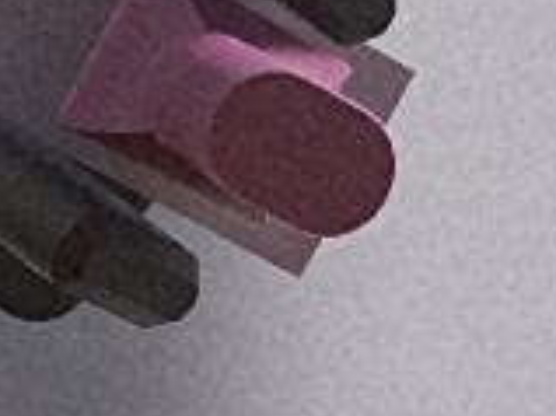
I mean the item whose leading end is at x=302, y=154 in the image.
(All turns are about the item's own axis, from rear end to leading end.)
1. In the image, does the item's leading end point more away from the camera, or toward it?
Toward

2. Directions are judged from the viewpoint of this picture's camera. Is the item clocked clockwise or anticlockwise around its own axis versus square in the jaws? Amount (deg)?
Anticlockwise, 5.5 degrees
